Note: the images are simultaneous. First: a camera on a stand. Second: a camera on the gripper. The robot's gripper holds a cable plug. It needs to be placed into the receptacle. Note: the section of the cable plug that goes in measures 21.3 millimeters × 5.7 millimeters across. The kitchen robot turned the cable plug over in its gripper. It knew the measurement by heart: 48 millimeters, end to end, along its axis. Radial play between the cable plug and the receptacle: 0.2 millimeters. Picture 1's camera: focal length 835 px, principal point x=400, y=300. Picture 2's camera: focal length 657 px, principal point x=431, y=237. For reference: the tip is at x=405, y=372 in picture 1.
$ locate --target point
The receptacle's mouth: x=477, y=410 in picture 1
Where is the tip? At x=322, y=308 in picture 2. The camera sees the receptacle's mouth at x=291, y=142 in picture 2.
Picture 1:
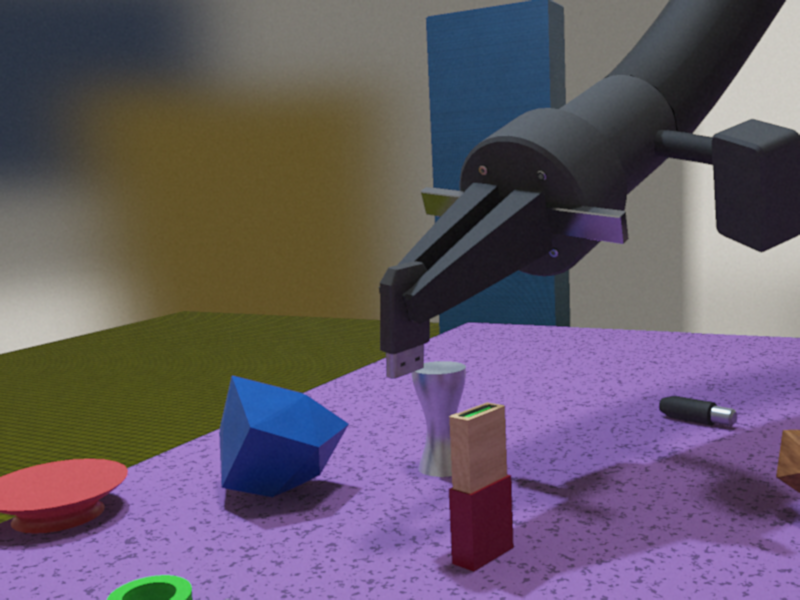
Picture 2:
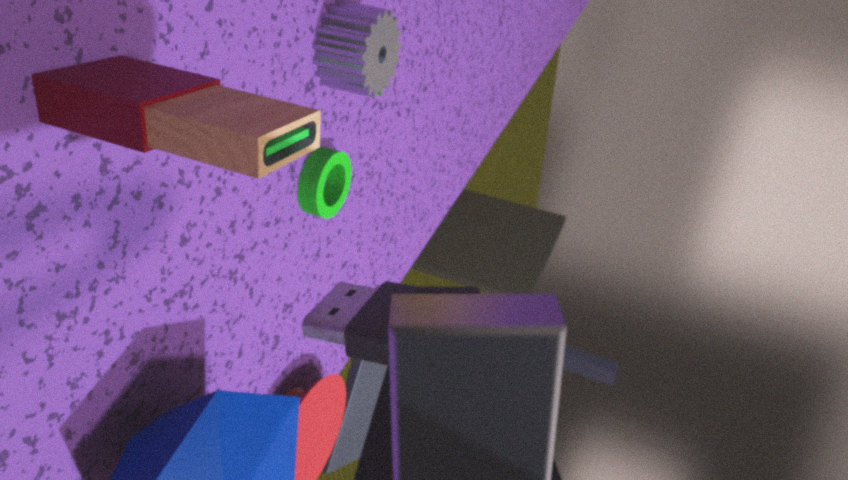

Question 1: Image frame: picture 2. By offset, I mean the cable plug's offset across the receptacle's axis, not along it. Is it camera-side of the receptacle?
No.
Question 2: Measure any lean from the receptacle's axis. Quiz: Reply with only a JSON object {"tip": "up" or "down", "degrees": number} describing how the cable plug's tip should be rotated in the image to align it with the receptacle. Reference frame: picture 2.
{"tip": "up", "degrees": 7.4}
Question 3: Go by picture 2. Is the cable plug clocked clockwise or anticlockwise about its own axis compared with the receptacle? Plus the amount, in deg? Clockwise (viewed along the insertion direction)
0.0°
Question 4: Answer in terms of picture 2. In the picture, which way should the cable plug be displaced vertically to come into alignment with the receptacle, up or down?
Up
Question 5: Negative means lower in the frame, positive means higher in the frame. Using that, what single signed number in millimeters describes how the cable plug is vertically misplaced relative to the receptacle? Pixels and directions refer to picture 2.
-35.6 mm
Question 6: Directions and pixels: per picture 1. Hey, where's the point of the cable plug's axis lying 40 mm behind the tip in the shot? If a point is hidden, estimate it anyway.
x=405, y=284
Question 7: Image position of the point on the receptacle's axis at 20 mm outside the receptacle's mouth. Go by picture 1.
x=476, y=363
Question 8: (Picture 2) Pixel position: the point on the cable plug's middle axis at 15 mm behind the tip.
x=377, y=318
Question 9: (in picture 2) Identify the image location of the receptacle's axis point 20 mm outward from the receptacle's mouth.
x=368, y=163
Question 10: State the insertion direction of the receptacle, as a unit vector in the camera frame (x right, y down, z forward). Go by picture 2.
[-0.92, -0.27, 0.29]
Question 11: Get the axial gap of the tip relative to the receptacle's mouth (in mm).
10.8 mm
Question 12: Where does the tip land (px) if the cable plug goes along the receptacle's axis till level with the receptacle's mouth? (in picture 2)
x=286, y=295
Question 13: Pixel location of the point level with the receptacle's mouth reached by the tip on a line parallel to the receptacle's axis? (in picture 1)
x=406, y=395
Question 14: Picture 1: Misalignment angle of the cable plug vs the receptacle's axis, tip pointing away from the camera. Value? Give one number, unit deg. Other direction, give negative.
6.8
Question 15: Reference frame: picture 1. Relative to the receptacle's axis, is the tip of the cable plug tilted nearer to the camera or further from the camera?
further
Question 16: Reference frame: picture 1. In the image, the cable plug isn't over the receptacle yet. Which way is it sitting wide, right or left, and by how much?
Left, 30.0 mm
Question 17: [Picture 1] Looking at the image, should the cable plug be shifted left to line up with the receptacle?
No
